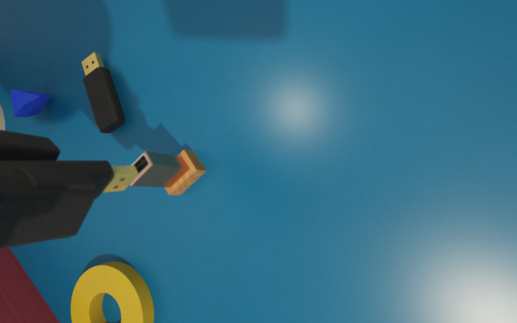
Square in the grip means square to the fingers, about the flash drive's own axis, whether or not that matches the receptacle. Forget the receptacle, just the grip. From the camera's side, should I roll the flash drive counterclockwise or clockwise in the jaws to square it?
counterclockwise
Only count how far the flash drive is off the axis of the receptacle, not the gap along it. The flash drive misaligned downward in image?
Yes
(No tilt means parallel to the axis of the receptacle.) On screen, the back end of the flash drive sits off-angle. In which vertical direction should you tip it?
Up
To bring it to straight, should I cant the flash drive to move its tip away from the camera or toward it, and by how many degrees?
Tip away from the camera, 6.4°
